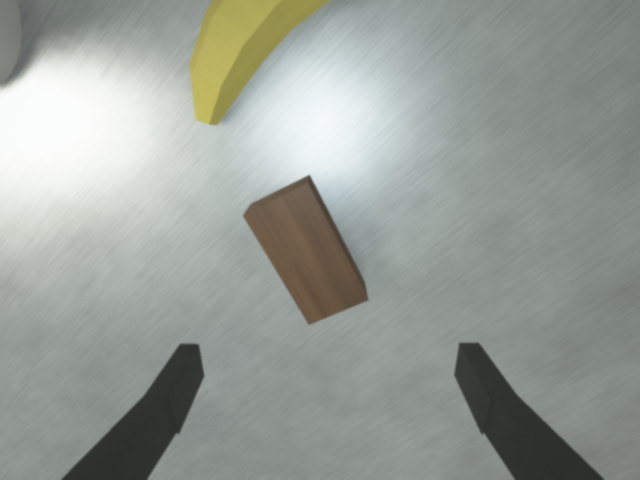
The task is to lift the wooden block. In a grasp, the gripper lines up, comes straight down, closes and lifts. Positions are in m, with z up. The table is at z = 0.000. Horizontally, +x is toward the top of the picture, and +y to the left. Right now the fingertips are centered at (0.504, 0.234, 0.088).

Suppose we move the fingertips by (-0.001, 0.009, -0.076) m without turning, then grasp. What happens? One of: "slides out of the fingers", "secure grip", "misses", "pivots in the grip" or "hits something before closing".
secure grip
